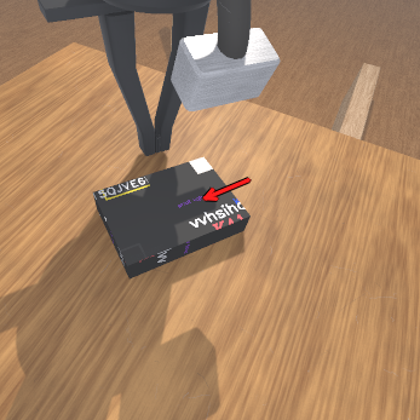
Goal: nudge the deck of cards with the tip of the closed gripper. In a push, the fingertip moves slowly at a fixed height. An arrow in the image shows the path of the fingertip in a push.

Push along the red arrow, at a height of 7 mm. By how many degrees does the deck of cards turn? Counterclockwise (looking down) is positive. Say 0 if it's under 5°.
0
